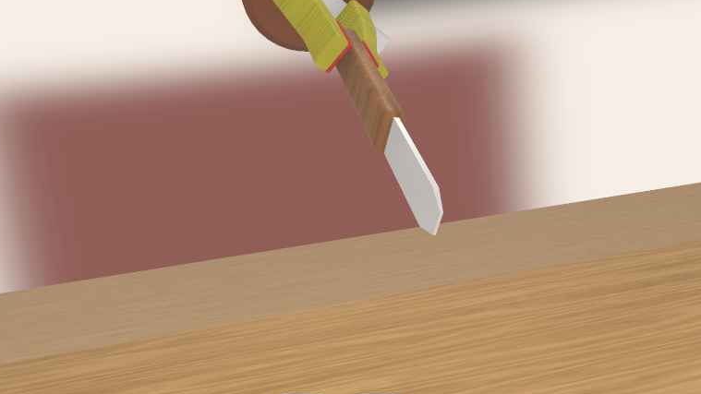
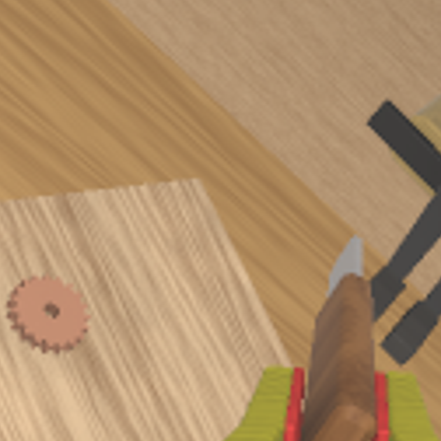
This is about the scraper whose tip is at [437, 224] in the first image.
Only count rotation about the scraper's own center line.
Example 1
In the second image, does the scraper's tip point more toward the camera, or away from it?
away

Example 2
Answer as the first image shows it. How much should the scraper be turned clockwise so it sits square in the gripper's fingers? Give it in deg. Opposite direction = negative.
29
